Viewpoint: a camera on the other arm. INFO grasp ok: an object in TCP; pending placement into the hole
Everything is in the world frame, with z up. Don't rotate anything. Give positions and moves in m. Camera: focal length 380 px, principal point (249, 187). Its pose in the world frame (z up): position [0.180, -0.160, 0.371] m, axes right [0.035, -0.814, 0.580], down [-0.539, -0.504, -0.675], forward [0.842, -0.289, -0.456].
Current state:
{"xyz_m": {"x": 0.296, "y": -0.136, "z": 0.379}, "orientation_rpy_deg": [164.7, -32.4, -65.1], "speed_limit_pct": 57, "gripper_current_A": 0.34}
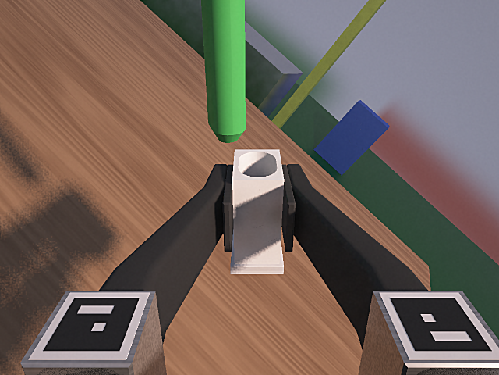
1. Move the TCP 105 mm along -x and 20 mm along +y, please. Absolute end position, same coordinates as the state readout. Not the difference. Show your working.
Now at {"x": 0.296, "y": -0.136, "z": 0.379}
Move by {"x": -0.105, "y": 0.020, "z": 0.000}
x: 0.296 - 0.105 = 0.191
y: -0.136 + 0.020 = -0.116
z: 0.379 + 0.000 = 0.379
So: {"x": 0.191, "y": -0.116, "z": 0.379}
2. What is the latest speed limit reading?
57%
